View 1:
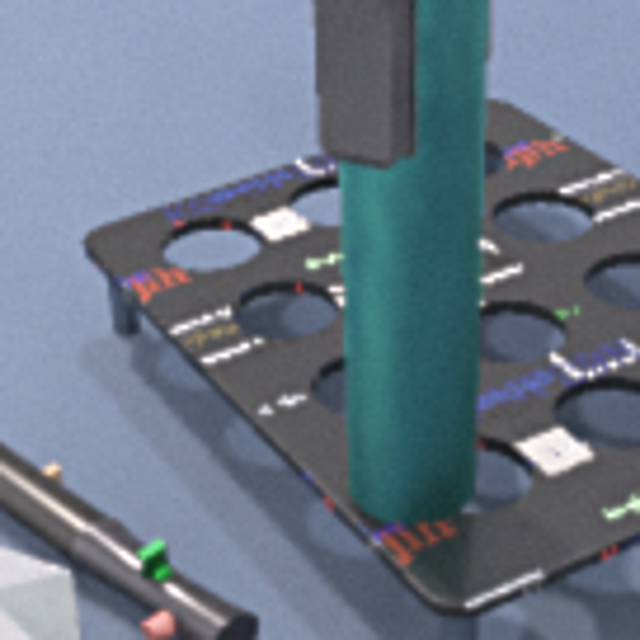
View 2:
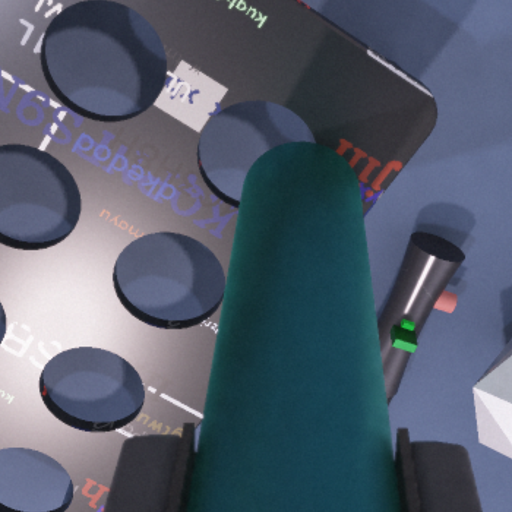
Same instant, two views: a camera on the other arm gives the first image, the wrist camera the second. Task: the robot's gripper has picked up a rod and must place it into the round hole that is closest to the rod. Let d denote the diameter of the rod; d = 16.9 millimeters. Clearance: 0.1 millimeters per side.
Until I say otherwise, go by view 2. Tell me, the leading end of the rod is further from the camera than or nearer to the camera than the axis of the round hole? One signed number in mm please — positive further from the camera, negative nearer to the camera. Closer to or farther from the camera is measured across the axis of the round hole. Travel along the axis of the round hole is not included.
4.9

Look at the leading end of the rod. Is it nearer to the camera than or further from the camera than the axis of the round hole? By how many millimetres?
further, 4.9 mm

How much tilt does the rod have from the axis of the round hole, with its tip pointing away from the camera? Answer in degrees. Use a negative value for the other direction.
1

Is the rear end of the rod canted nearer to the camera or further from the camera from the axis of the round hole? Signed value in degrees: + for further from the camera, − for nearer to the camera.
-1

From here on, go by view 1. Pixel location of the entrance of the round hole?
[468, 472]

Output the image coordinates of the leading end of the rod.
[412, 483]

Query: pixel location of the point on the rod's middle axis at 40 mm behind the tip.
[411, 226]

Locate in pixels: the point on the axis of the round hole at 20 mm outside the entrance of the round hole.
[469, 350]

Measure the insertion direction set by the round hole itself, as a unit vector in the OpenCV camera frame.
[0.09, 0.82, 0.56]

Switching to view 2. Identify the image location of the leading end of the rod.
[301, 196]

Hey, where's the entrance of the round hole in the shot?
[257, 157]

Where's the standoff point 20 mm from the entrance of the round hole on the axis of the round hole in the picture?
[247, 222]

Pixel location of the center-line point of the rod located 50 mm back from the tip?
[295, 427]

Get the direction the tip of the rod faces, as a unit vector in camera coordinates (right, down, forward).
[0.01, -0.41, 0.91]

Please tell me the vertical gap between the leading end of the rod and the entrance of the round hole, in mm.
1.0 mm

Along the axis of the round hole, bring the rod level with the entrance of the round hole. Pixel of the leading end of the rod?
[301, 193]

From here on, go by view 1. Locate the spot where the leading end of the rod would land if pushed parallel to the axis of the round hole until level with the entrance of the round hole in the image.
[412, 489]
